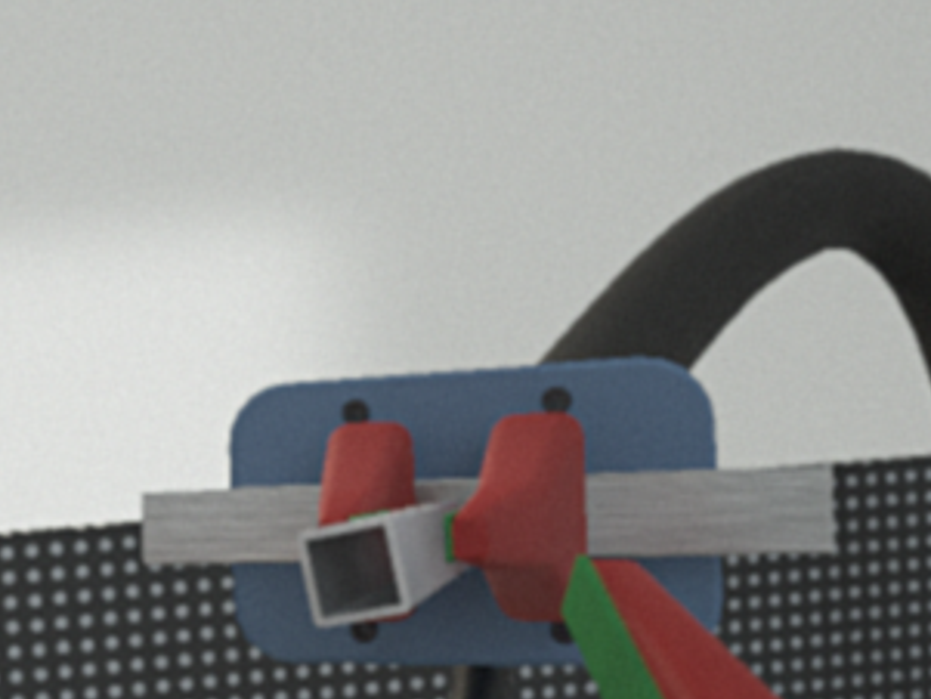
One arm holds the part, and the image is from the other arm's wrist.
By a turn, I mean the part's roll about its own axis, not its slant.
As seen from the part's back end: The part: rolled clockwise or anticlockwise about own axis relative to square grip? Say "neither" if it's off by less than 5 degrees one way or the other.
Clockwise

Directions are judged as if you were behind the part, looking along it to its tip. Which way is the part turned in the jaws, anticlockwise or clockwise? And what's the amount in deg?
Clockwise, 10 degrees

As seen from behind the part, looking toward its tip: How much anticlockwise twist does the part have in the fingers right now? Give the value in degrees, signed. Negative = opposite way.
-10
